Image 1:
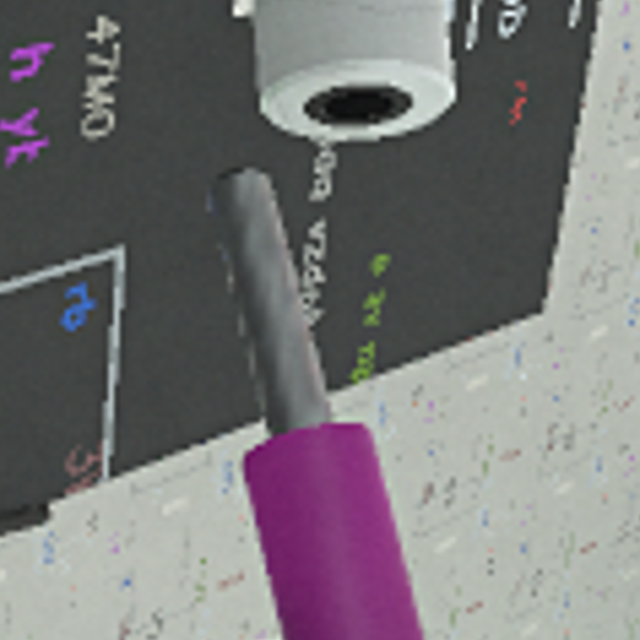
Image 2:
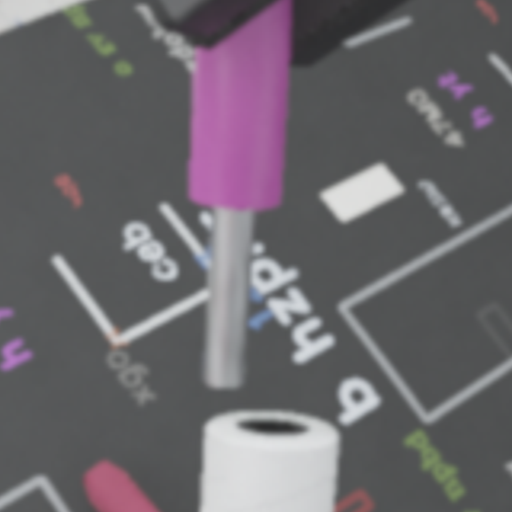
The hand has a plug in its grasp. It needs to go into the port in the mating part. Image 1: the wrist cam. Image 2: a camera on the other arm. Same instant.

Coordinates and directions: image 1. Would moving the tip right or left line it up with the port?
Right
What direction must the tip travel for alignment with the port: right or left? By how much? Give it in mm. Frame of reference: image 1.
Right, 8 mm
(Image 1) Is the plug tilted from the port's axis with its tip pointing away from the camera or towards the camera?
Away
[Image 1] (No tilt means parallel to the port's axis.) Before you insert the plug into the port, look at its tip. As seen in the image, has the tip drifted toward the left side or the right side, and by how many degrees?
The left side, 10 degrees
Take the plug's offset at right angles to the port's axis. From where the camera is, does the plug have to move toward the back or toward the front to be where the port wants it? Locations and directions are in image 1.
front
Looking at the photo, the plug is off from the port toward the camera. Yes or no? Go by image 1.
No
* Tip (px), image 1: [235, 179]
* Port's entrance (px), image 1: [358, 105]
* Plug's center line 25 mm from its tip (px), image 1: [334, 561]
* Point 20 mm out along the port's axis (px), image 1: [386, 437]
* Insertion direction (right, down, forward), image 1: [-0.03, -0.99, 0.14]
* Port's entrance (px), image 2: [272, 427]
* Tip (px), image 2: [223, 385]
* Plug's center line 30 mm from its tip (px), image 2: [241, 63]
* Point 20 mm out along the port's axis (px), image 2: [283, 192]
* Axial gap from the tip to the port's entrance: 1 mm
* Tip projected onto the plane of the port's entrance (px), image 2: [222, 400]
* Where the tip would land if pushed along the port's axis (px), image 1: [234, 157]
